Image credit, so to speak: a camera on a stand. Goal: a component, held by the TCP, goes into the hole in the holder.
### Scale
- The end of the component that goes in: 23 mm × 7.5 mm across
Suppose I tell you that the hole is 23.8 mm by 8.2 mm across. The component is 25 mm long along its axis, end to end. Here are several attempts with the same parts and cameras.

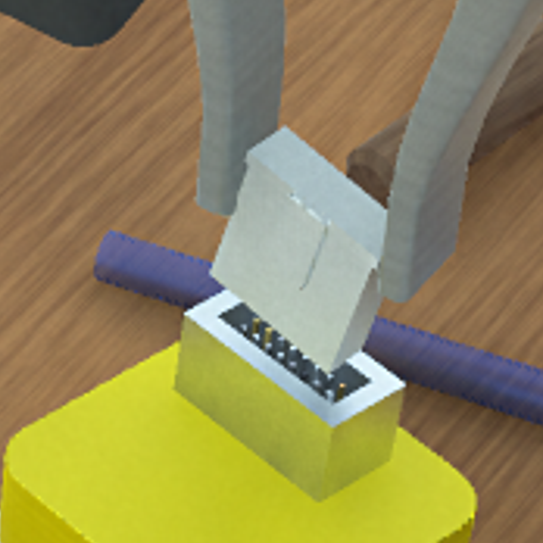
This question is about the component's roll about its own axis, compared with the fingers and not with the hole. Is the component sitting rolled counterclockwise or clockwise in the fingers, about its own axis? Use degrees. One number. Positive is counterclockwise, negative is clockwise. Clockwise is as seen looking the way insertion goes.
-8
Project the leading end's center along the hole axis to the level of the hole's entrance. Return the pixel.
(278, 352)

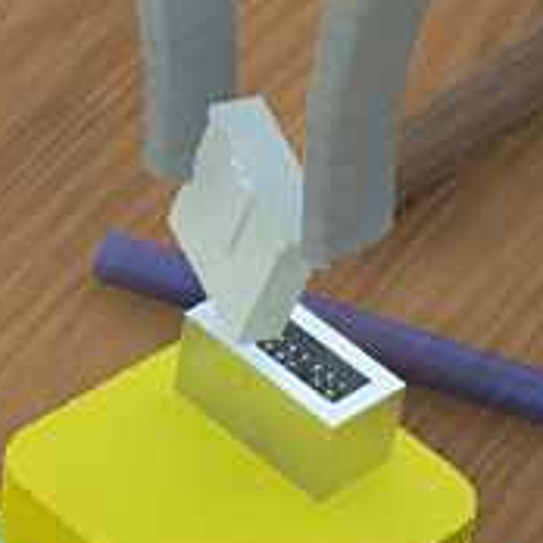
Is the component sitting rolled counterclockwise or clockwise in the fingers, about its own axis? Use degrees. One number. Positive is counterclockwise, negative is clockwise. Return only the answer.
-16
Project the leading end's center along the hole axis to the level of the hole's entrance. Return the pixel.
(217, 318)

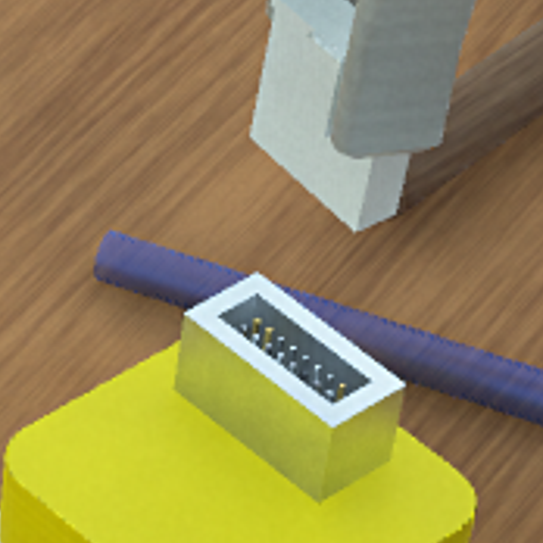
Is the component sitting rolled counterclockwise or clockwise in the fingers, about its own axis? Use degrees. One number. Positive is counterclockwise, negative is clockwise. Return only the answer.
23
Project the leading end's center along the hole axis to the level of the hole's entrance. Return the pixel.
(297, 322)

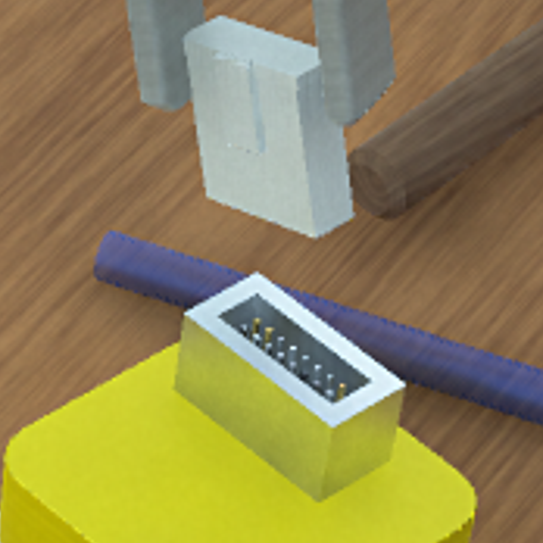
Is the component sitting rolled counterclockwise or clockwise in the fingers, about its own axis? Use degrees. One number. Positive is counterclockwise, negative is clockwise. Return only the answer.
-22
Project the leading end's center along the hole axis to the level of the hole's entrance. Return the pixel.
(265, 294)

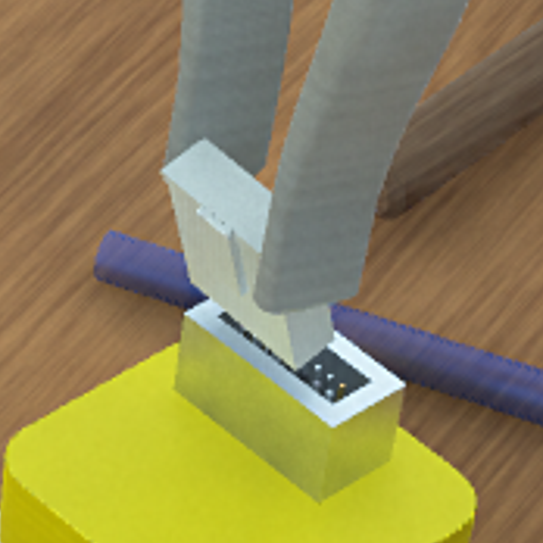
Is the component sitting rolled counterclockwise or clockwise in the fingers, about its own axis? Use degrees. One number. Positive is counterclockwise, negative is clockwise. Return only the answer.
14
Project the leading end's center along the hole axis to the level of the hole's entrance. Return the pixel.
(258, 337)

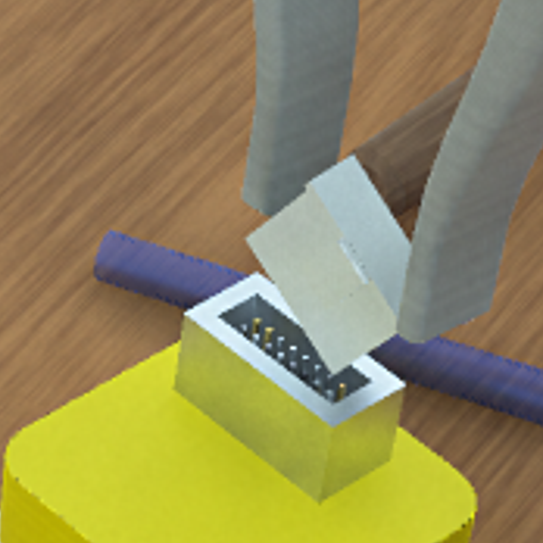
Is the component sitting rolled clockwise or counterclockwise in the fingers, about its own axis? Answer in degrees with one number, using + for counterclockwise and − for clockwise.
2
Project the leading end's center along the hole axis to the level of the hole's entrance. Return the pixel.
(300, 338)

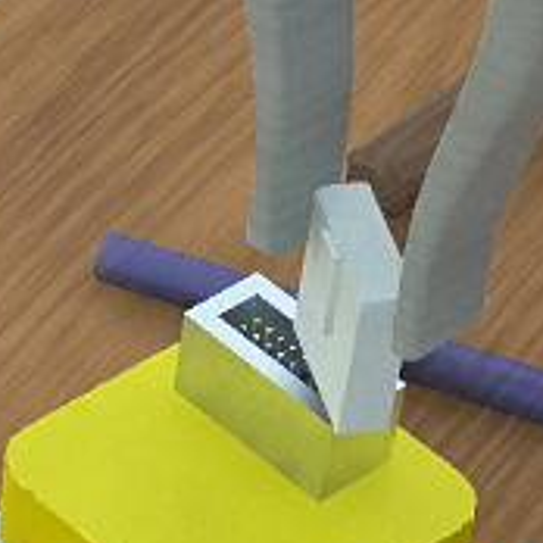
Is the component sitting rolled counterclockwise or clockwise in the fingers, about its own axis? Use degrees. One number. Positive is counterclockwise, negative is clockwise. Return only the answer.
-29
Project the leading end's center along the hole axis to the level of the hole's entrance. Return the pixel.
(337, 392)

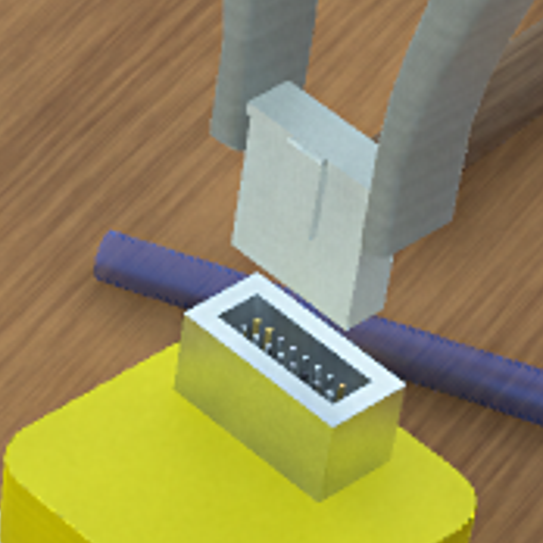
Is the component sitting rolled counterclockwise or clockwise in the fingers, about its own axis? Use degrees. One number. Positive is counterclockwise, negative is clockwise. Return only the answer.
0
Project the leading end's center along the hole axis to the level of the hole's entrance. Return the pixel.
(294, 348)
